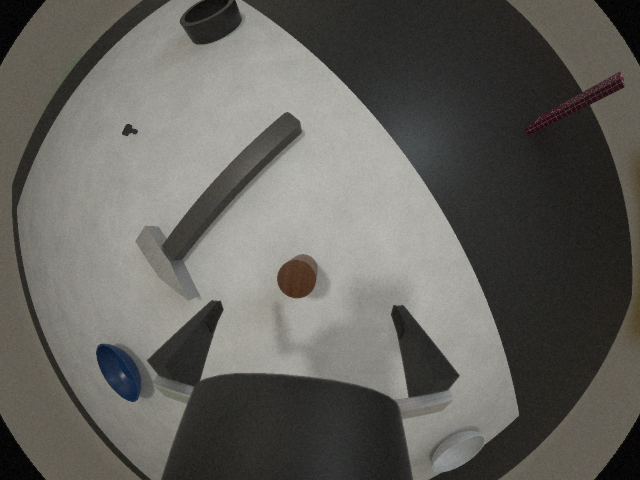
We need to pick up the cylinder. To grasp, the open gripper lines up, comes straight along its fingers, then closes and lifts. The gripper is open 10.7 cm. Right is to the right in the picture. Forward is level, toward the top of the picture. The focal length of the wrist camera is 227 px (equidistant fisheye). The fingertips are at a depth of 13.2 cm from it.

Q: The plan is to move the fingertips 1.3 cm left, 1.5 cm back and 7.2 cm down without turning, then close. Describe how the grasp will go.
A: The fingers miss it, and close on air.

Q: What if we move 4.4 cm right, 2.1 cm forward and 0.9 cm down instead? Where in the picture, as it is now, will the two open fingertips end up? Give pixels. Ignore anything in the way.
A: (290, 272) and (447, 271)

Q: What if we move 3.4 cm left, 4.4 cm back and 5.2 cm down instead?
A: (217, 331) and (332, 339)

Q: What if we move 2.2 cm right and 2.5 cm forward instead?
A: (252, 266) and (426, 268)
